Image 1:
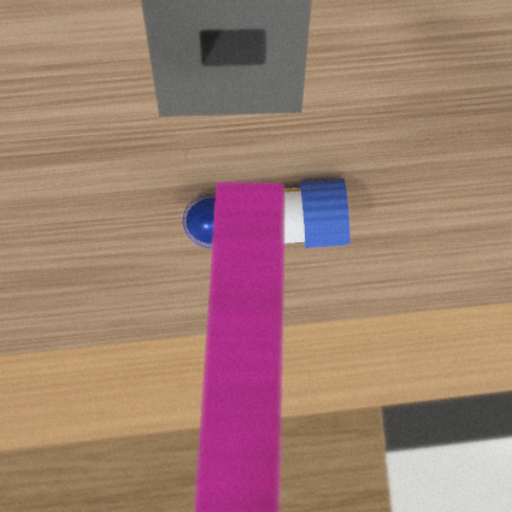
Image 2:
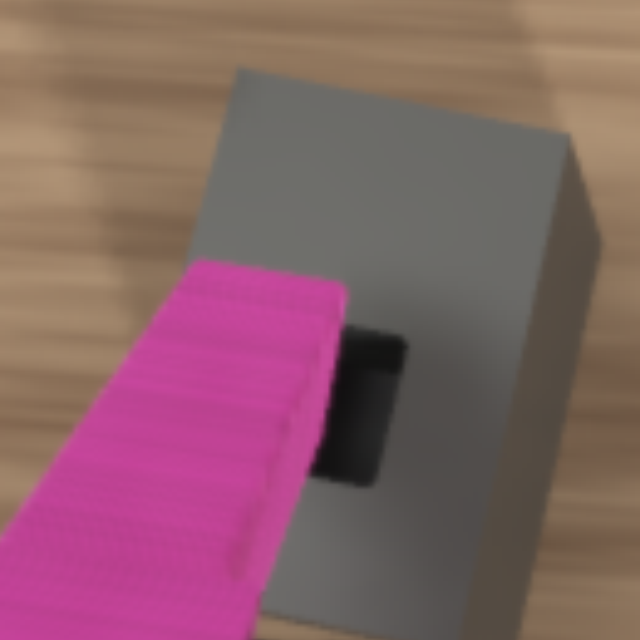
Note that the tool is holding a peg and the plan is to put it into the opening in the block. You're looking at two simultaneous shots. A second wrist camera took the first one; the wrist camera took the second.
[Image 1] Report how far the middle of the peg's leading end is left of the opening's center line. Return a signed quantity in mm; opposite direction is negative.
-1

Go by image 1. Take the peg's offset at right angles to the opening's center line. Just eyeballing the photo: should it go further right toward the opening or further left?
It should go further left.

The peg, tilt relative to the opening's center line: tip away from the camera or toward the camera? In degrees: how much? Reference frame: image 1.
Away, 17°

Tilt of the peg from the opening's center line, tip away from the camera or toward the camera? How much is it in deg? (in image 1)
Away, 17°
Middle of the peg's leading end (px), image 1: [251, 205]
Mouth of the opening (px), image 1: [233, 48]
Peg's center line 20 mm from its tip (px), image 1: [245, 346]
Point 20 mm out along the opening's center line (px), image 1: [245, 197]
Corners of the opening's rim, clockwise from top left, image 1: [198, 29], [266, 28], [265, 65], [201, 66]
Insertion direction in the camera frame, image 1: [-0.12, -0.95, 0.27]
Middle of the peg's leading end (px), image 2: [254, 352]
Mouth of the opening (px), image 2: [321, 398]
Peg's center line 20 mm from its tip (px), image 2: [202, 453]
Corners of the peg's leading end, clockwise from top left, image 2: [191, 257], [349, 284], [318, 447], [159, 421]
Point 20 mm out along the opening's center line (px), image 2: [270, 356]
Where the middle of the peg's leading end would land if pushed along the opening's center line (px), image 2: [310, 396]
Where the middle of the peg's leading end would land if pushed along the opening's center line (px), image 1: [238, 47]
